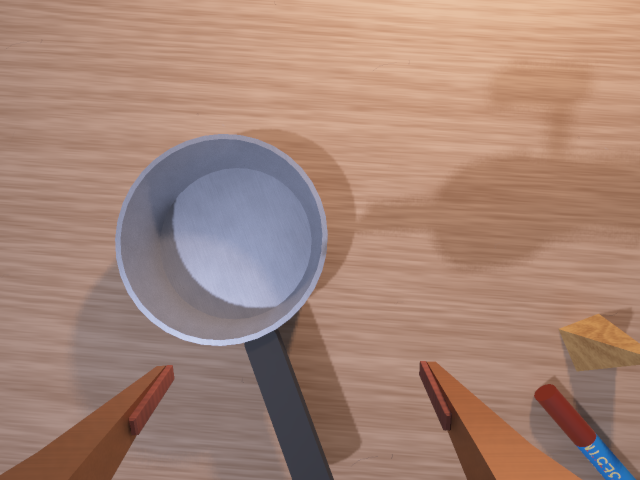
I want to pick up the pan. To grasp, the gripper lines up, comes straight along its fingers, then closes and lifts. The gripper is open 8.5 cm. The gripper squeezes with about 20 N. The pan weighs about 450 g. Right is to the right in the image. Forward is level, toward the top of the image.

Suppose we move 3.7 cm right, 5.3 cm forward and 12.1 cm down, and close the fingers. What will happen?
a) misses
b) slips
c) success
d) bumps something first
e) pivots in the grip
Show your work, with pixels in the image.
Open fingertips: (302, 247) and (422, 245)
Their height above the table: 2.3 cm
Way in: clear.
The fingers overlap it by 2.1 cm from their tips.
Width at the pads: 0.7 cm
Once gripped, the pads press on it about 5° from head-on.
Weight: about 450 g
Center of mass: (236, 251)
That's more twist than the pads can resist.
Answer: e
